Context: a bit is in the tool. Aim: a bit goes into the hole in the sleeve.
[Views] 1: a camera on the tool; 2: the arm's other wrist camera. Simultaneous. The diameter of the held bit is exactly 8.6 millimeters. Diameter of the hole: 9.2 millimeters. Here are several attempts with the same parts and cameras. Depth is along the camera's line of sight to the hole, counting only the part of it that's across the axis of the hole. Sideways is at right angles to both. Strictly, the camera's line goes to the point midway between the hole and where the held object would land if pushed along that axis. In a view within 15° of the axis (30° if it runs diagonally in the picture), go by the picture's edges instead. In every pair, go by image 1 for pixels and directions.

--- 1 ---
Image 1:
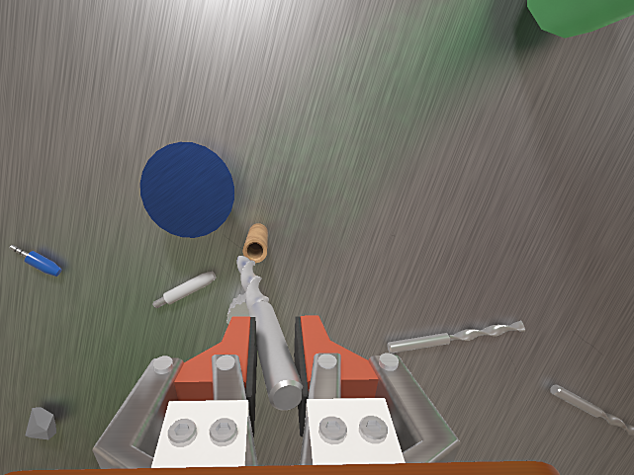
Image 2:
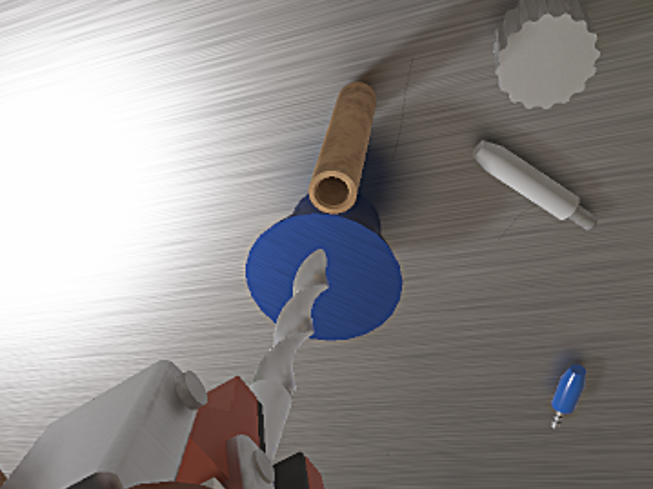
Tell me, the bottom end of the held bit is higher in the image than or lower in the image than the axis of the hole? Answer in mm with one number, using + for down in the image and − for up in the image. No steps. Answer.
-1.4

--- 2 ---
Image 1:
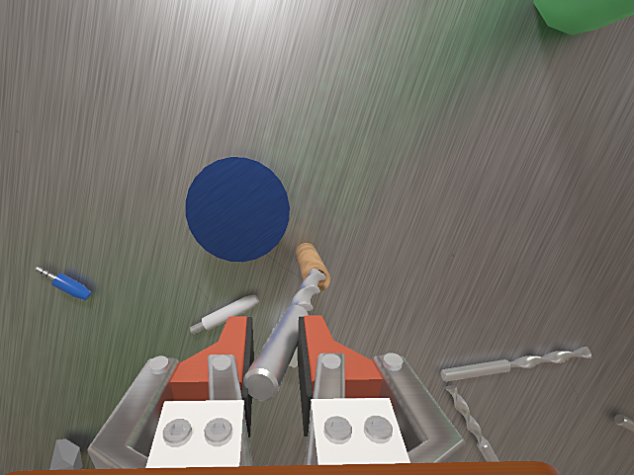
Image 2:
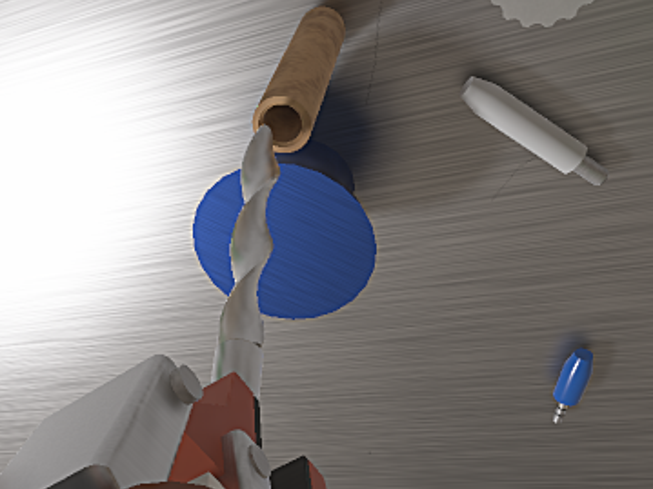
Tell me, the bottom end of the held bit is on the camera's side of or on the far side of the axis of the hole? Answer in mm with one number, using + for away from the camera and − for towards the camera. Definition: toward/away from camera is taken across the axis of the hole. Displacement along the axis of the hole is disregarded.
-3.5
